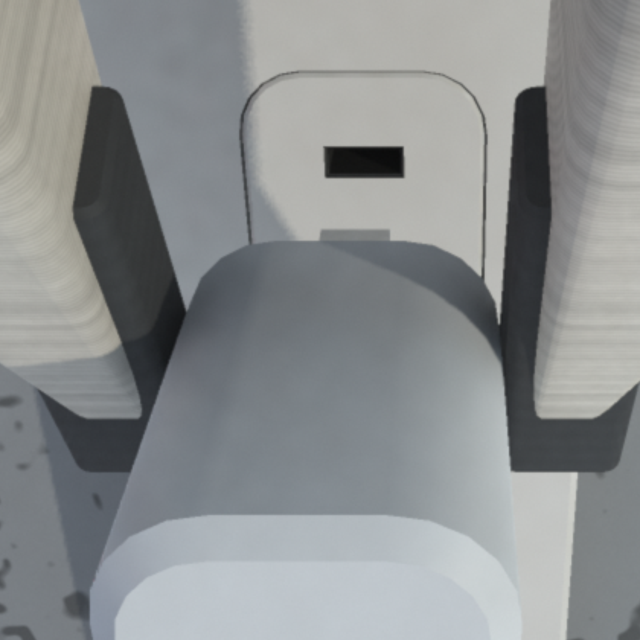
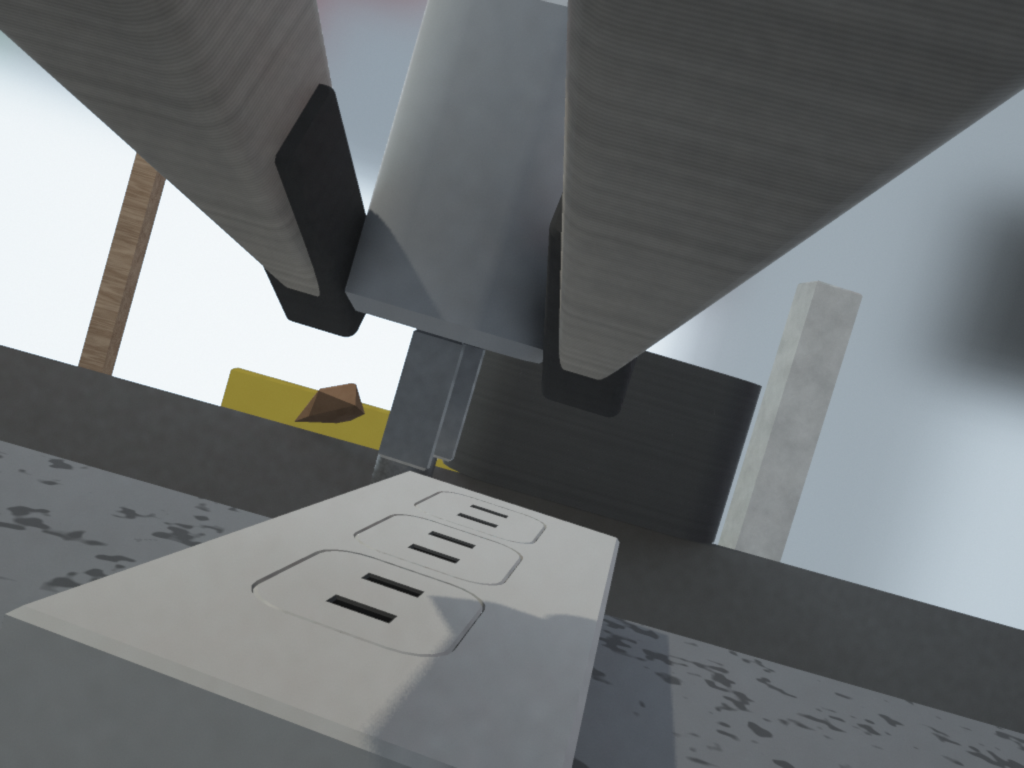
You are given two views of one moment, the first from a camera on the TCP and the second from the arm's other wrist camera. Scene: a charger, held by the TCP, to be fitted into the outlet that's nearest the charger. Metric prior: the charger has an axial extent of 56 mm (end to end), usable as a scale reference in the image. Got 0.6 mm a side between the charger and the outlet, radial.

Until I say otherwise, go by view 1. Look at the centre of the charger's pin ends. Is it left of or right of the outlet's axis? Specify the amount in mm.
right, 0.1 mm
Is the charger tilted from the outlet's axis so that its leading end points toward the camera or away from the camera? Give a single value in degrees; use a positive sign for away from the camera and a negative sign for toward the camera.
0
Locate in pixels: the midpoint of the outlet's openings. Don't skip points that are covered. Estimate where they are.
(366, 219)
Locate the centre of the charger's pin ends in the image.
(358, 297)
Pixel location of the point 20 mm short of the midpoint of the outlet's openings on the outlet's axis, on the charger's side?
(356, 305)
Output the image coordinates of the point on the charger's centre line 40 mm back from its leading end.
(328, 554)
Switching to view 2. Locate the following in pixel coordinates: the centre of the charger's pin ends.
(417, 459)
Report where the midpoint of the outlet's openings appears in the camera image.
(378, 596)
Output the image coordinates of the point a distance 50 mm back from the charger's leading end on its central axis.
(527, 79)
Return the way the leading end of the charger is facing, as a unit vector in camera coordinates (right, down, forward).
[-0.28, 0.96, 0.04]
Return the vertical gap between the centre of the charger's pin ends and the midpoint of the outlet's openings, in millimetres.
18.5 mm
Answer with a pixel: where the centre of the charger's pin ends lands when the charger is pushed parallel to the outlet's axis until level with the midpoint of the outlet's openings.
(377, 595)
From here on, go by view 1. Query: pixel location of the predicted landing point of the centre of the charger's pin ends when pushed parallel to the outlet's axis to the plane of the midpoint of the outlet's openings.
(367, 219)
